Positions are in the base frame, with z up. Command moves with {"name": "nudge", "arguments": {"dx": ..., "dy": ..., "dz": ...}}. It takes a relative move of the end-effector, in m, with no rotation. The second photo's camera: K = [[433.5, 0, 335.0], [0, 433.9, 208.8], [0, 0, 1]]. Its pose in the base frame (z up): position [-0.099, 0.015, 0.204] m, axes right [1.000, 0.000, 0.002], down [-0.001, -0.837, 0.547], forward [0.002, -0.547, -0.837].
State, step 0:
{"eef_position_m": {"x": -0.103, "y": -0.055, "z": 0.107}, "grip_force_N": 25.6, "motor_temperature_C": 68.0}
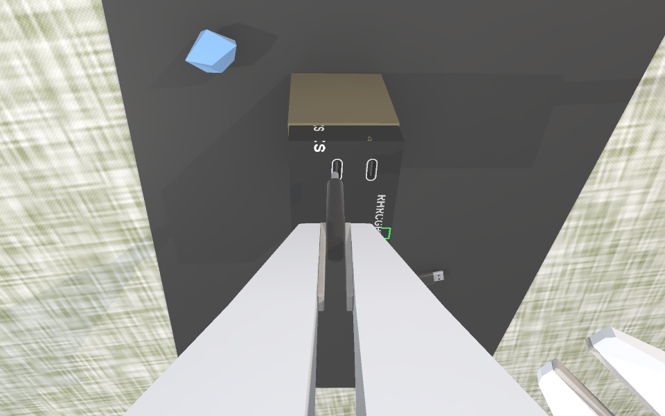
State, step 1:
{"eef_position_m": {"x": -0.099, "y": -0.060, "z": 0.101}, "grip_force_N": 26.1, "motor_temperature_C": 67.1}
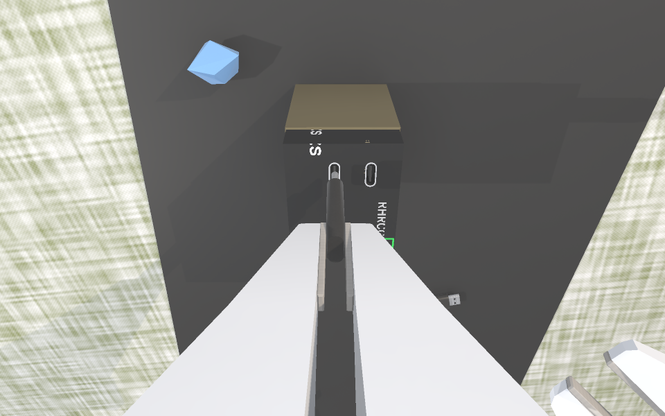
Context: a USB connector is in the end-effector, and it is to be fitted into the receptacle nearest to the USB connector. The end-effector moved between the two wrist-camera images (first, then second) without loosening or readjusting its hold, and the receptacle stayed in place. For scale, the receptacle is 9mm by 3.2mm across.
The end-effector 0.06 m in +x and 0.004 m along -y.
{"name": "nudge", "arguments": {"dx": 0.060, "dy": -0.004, "dz": 0.000}}
